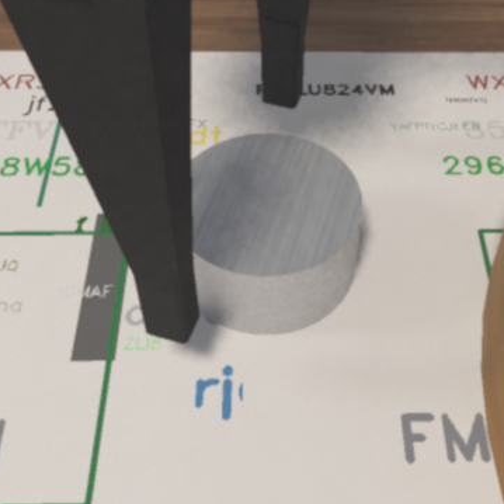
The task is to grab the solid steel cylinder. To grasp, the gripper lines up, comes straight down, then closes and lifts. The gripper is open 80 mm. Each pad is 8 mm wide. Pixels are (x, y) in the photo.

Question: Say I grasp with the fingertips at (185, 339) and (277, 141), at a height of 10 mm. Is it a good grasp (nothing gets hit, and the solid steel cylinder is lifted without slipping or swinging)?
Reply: Yes
